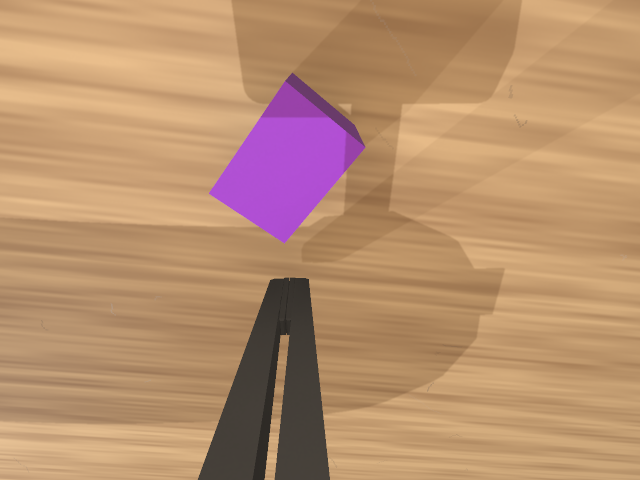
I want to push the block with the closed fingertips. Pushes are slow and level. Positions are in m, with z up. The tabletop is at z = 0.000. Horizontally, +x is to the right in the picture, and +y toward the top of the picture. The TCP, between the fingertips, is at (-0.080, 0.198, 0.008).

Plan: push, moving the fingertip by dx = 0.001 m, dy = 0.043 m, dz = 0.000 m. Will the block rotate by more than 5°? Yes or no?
No

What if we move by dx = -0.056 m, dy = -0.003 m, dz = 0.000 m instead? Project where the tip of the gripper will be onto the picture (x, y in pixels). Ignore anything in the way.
(141, 292)

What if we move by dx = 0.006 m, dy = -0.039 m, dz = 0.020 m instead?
(307, 401)

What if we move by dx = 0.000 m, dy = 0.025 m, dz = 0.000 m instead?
(287, 225)
